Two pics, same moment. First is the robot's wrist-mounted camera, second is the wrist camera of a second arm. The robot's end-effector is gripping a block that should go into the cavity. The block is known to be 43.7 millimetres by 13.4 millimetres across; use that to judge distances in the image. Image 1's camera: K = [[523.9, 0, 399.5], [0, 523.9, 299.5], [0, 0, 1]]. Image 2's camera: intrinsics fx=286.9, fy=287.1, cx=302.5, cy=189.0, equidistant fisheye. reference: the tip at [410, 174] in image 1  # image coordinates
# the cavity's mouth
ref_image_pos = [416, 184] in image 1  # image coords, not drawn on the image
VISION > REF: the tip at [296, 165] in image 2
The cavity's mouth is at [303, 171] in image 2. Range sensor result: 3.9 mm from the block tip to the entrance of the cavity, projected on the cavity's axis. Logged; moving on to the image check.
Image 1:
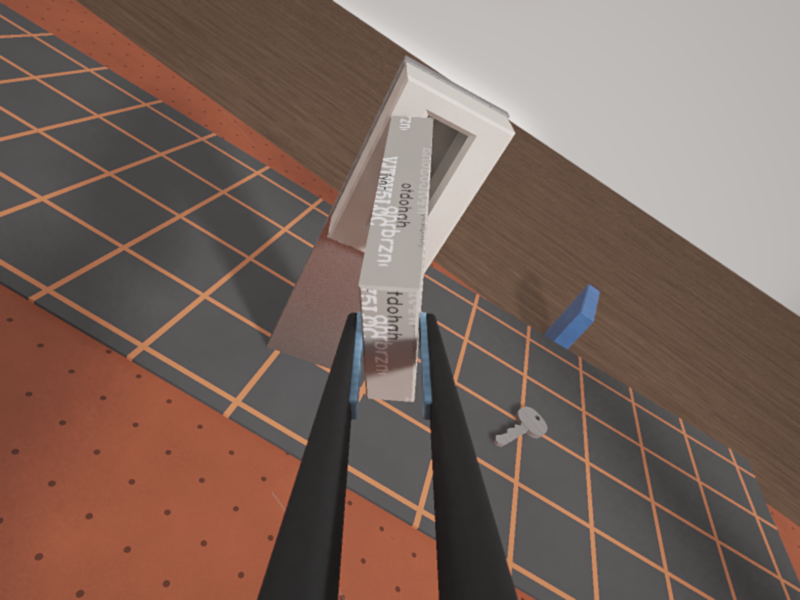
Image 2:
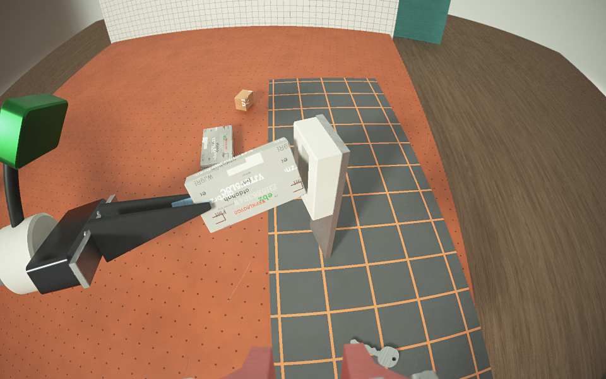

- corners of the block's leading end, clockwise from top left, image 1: [393, 116], [431, 118], [425, 224], [393, 222]
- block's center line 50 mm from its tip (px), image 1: [399, 271]
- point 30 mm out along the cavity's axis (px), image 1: [419, 224]
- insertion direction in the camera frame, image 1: [-0.01, -0.60, 0.80]
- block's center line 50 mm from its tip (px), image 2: [233, 191]
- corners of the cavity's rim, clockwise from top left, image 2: [299, 141], [307, 156], [306, 198], [299, 184]
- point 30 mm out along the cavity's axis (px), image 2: [264, 182]
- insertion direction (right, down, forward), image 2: [0.93, -0.27, 0.24]
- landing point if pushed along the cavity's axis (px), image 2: [300, 164]
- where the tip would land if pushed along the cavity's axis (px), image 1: [410, 170]
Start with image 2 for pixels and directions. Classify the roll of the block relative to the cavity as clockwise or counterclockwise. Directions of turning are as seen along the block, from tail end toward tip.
counterclockwise
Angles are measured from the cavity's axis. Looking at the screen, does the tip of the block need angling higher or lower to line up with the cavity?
Lower
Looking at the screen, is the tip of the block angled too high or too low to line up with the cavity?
Too high
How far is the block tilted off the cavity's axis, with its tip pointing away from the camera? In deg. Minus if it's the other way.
-8
